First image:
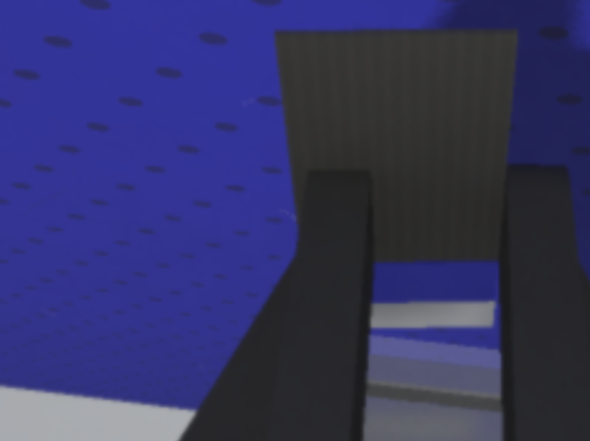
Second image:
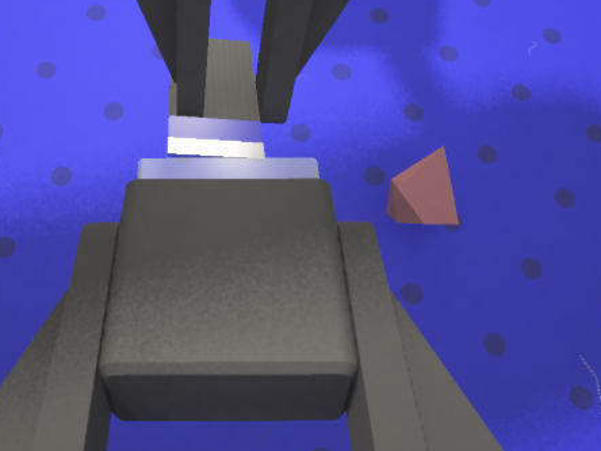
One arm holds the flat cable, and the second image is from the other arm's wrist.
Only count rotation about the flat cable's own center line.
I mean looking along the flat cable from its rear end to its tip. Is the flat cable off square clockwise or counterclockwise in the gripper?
Counterclockwise

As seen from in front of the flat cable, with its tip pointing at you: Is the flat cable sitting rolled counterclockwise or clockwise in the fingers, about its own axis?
Clockwise
